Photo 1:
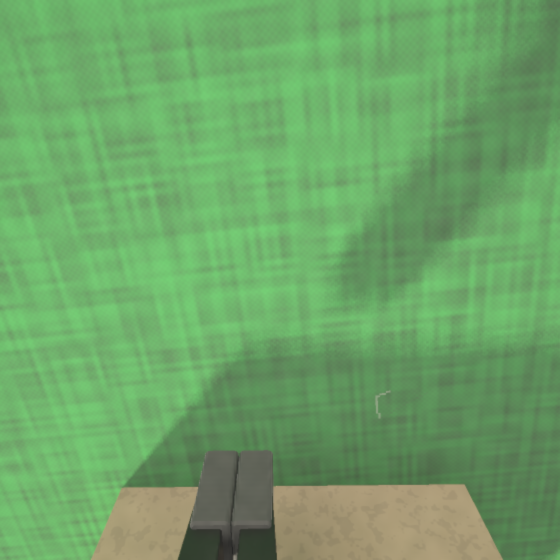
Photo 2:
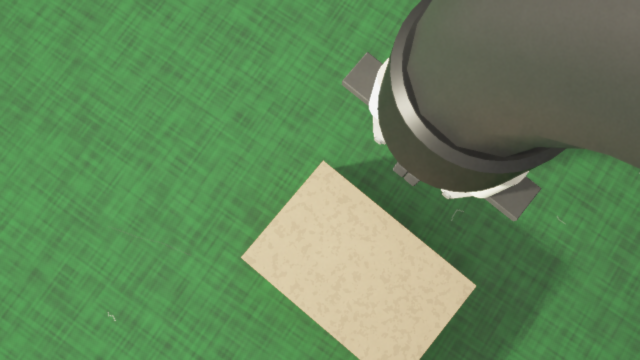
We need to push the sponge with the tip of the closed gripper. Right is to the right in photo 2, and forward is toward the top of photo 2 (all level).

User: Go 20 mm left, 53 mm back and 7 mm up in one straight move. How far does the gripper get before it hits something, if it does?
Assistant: About 24 mm
